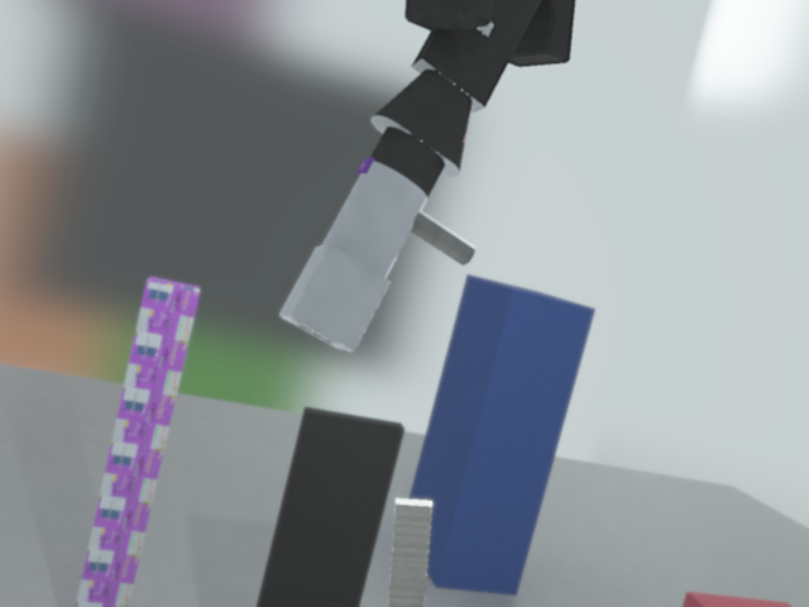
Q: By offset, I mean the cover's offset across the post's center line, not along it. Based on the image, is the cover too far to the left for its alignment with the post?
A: Yes
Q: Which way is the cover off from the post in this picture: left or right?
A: left
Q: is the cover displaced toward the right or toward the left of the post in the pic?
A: toward the left
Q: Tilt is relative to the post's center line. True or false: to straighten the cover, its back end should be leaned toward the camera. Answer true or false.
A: true
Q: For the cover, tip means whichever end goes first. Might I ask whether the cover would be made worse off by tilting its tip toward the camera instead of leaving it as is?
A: Yes
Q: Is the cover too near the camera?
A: Yes
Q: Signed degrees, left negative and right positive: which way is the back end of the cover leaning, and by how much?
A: +23°
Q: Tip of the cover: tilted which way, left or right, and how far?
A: 23° to the left
